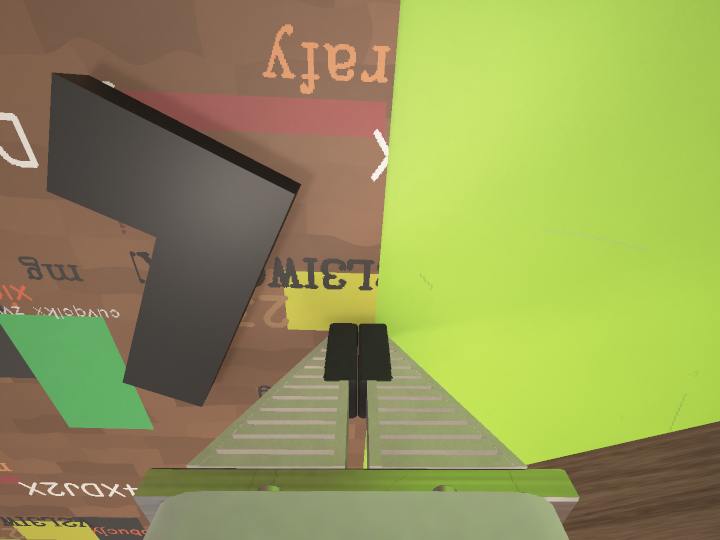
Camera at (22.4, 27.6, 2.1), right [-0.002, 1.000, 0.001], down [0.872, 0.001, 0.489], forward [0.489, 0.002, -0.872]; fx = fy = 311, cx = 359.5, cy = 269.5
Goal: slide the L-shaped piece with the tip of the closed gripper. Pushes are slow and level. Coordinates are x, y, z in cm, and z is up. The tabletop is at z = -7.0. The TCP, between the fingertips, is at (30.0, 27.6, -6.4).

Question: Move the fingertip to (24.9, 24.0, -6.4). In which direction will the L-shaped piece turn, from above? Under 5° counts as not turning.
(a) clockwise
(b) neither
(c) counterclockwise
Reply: c
